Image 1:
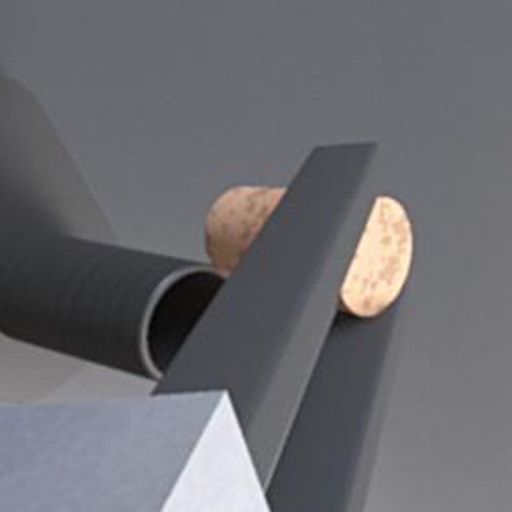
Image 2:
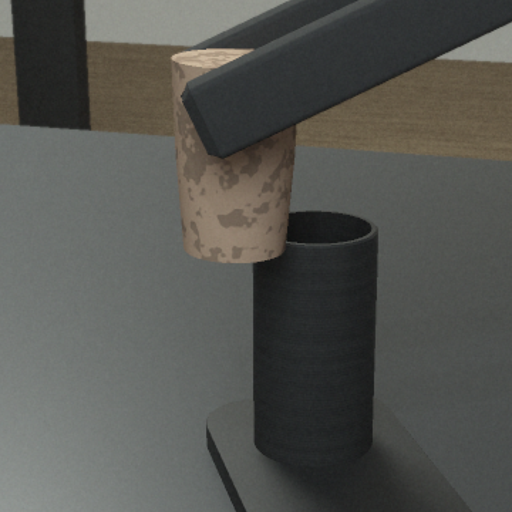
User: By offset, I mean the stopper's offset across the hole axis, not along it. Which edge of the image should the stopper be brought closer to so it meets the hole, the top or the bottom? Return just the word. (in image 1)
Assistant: bottom
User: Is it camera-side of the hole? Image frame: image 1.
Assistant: No.
